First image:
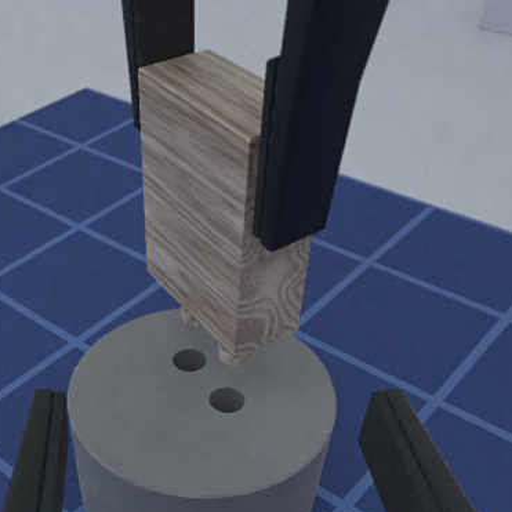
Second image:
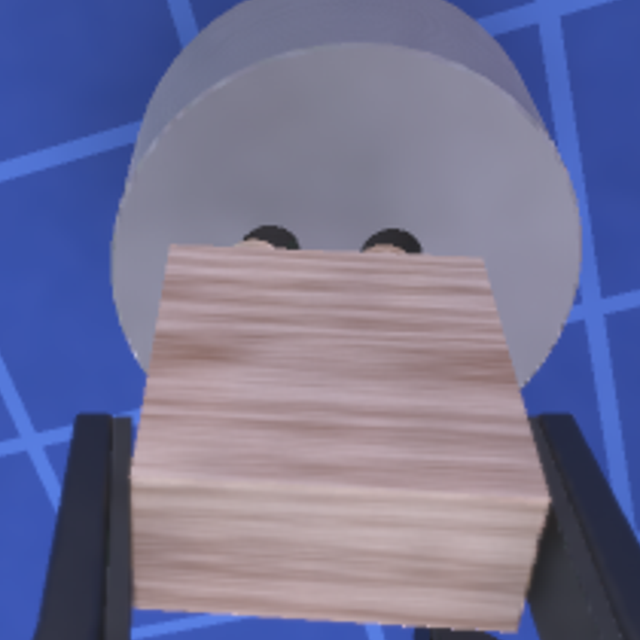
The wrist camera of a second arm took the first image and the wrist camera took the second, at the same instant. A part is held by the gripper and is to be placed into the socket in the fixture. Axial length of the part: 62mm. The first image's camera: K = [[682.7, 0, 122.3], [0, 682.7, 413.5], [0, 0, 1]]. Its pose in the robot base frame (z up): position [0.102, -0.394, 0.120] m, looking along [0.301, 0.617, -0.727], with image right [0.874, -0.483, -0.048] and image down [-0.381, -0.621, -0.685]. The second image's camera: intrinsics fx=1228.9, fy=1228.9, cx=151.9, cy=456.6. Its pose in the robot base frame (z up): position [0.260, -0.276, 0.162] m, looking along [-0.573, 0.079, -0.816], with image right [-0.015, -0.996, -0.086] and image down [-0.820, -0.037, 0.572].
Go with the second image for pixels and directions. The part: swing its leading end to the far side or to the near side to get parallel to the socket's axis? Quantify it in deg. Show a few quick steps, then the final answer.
Leading end at (317, 268)
50 mm back along its center line: (326, 484)
If it were straight, that would be at (328, 478)
The difference has a component of 6.6 px to the far side
At about 7.59 px/mm, that's 6.6 / 7.59 = 0.9 mm
Its tail end leans asin(0.9 / 50) = 1° that way, so its leading end points to the near side
So: far side, 1°

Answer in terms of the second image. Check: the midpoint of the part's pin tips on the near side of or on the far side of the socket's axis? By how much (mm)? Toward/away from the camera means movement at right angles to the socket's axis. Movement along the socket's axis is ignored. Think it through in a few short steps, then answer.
The second image: leading end at (317, 268), socket at (330, 255)
The first image: leading end at (216, 336), socket at (207, 379)
Let g be the gap along the axis, d the offset away from the second image's camera, and s the offset to the right in the second image
s ≈ -1.9 mm
In the second image it looks 1.6 mm out along the axis: 0.43 g + 0.9 d + 0.01 s = 1.6
In the first image it looks 11.2 mm out along the axis: 0.72 g - 0.47 d - 0.51 s = 11.2
Solving: g = 11.7 mm, d = -3.8 mm
So: near side, 3.8 mm

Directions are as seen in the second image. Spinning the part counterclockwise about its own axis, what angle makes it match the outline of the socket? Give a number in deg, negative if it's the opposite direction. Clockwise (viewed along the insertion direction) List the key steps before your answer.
Across its leading end, its midline runs from (223, 264) to (412, 272)
Matched to the socket, that would run from (223, 265) to (412, 271)
So it's rolled about 1° clockwise
So: 1
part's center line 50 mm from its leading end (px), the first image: (224, 149)
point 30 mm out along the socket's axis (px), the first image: (213, 287)
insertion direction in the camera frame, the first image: [0.05, 0.68, 0.73]
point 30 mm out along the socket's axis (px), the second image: (337, 357)
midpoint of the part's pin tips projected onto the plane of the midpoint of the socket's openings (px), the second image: (315, 233)
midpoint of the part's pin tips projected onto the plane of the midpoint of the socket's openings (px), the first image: (213, 369)

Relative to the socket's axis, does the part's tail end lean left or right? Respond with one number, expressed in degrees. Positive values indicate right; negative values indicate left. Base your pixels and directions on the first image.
-1
